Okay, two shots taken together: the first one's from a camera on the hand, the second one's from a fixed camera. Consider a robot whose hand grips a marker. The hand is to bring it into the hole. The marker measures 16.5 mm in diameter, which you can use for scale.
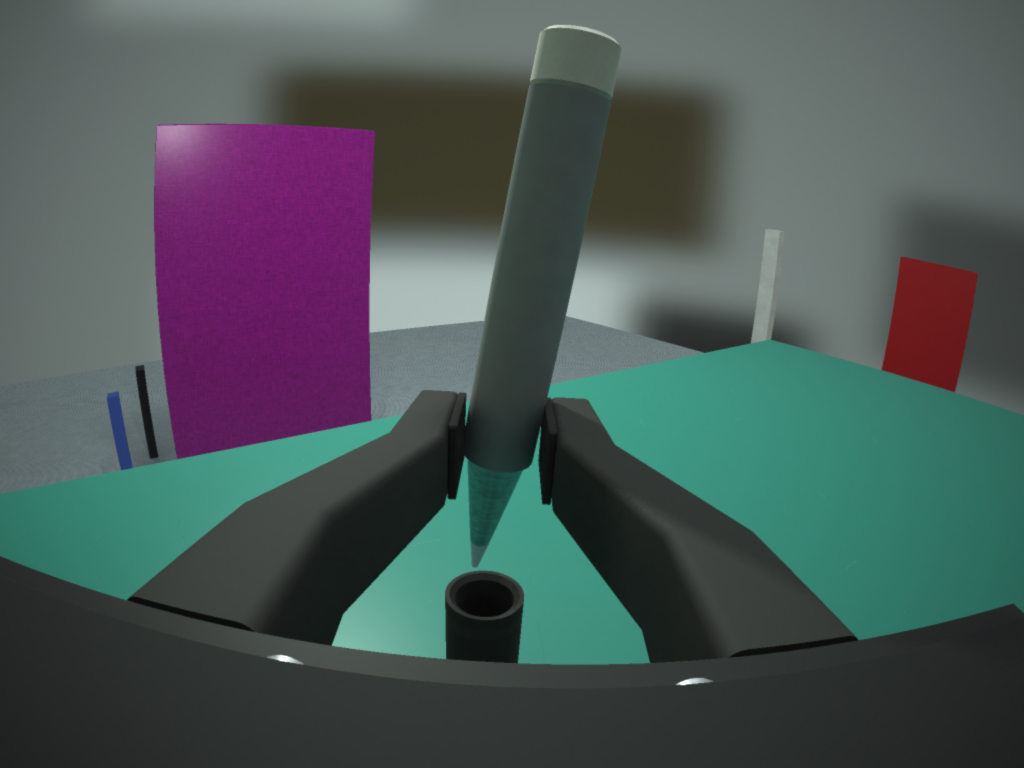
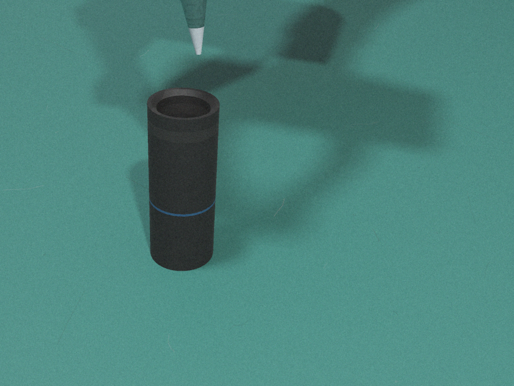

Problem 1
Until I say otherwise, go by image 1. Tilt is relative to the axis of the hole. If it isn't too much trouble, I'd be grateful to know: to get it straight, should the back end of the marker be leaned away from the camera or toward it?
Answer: Away
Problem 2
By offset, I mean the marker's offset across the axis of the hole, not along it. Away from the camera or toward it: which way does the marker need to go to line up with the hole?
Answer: away
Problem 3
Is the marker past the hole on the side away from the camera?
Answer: No
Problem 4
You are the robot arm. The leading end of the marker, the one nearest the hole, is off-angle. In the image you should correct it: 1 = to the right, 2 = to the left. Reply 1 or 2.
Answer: 1
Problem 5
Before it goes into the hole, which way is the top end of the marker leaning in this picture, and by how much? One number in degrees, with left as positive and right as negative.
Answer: -7°
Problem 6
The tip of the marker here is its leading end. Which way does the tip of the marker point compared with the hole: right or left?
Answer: Left
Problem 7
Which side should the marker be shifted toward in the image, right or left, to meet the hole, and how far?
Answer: Right, 2.9 mm
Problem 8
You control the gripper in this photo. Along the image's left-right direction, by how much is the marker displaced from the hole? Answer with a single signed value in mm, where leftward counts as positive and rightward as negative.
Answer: +2.9 mm
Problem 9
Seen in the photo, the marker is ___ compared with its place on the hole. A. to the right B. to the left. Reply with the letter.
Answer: B
